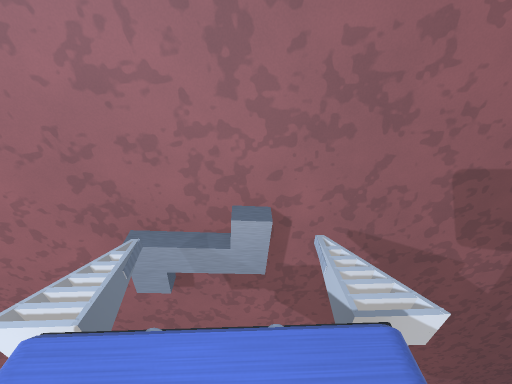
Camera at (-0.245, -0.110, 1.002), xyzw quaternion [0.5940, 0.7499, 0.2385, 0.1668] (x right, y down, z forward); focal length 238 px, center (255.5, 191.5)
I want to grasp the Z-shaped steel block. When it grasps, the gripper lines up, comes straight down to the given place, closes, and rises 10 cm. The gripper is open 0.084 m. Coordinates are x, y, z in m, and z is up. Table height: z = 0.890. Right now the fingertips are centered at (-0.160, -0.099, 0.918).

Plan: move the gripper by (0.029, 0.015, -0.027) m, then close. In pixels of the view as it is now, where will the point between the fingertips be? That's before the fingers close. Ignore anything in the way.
(247, 245)

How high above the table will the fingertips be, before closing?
0.002 m

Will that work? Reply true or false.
false
